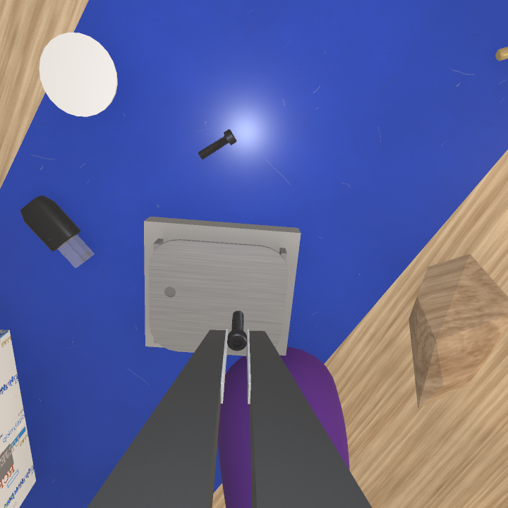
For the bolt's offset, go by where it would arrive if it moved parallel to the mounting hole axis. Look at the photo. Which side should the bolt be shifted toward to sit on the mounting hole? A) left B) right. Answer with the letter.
A
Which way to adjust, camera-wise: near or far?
Far.
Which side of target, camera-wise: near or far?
Near.
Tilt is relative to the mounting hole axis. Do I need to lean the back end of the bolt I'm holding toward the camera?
Yes.
